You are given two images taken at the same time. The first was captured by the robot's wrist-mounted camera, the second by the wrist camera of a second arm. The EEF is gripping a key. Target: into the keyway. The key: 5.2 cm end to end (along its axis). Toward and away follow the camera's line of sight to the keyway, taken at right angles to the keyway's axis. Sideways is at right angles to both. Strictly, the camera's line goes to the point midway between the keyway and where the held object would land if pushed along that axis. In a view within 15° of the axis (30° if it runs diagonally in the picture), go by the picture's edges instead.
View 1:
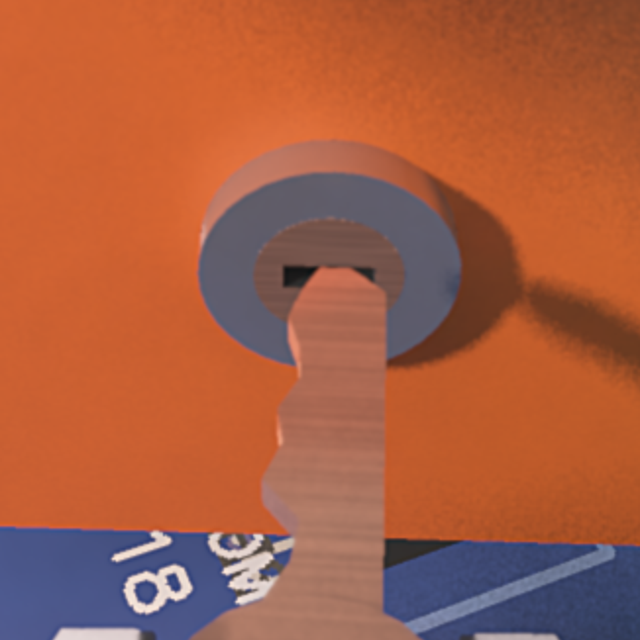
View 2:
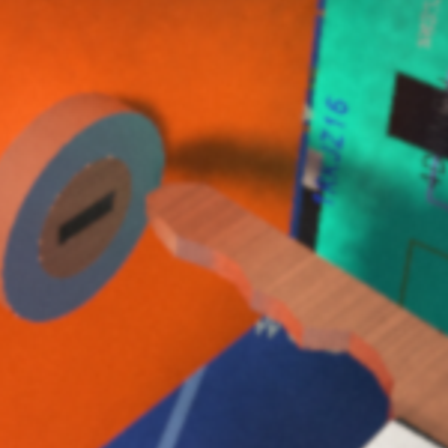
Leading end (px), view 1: (335, 280)
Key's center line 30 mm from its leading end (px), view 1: (317, 565)
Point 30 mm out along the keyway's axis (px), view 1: (332, 528)
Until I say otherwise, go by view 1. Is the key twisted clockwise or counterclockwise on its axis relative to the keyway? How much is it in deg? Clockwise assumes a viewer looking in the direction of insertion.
Counterclockwise, 1.9°
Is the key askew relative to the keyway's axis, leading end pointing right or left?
Right
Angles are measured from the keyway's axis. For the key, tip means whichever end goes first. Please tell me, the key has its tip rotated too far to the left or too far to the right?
Too far to the right.
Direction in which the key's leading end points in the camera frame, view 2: [-0.72, -0.41, 0.56]
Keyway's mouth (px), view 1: (328, 277)
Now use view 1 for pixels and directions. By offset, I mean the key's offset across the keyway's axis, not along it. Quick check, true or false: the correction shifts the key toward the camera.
False
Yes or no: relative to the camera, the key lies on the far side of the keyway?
No
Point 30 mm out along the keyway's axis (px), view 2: (303, 354)
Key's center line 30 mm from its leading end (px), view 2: (381, 348)
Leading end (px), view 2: (155, 199)
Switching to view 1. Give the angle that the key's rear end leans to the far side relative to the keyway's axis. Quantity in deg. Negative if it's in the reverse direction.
-0.8
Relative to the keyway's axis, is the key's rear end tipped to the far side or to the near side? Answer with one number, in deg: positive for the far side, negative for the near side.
-0.8
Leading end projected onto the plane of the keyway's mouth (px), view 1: (333, 213)
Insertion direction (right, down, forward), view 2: [-0.76, -0.40, 0.52]
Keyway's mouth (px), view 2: (86, 218)
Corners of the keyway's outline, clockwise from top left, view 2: (57, 226), (114, 189), (113, 210), (57, 247)
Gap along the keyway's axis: 9.5 mm
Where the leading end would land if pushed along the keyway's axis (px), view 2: (89, 159)
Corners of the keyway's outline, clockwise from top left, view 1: (283, 264), (376, 267), (373, 290), (282, 287)
